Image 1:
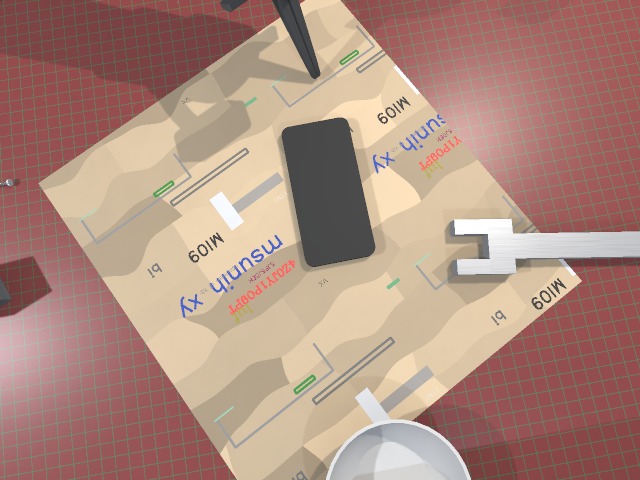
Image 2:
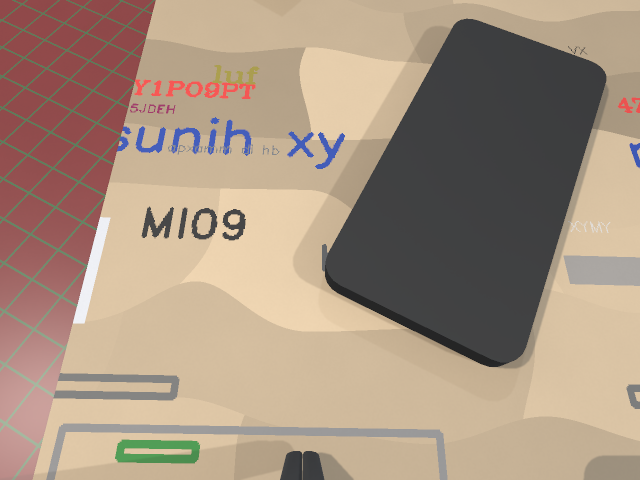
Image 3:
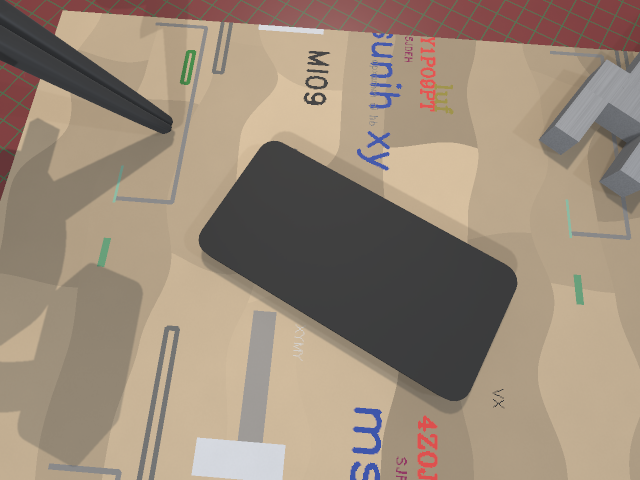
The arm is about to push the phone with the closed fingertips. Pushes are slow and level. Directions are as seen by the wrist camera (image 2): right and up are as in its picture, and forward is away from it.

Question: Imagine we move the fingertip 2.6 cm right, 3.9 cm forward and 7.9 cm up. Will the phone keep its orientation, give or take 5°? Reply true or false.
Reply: false

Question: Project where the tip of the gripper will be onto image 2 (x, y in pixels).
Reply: [374, 202]

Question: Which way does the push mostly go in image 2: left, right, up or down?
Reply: up

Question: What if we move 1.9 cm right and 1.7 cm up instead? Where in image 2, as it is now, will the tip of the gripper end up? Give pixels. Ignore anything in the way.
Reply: [367, 402]
